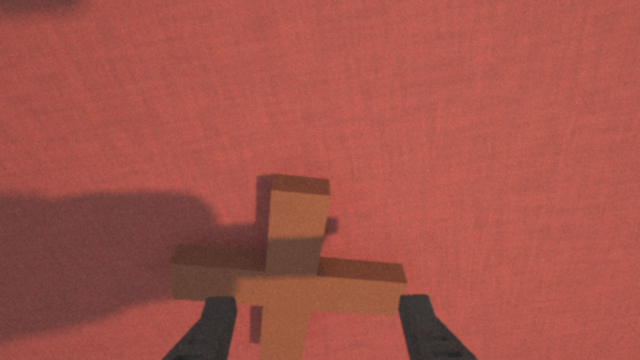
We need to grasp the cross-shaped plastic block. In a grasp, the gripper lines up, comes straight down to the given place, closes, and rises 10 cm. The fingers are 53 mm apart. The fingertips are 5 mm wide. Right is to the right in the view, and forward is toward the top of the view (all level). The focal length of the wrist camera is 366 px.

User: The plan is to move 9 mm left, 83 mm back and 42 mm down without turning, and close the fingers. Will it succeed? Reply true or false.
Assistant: true

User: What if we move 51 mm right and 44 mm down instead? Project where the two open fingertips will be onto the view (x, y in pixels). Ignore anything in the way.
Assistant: (373, 220) and (495, 218)

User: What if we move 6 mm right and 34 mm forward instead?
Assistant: (243, 221) and (432, 219)

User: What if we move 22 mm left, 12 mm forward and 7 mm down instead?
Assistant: (166, 262) and (329, 261)
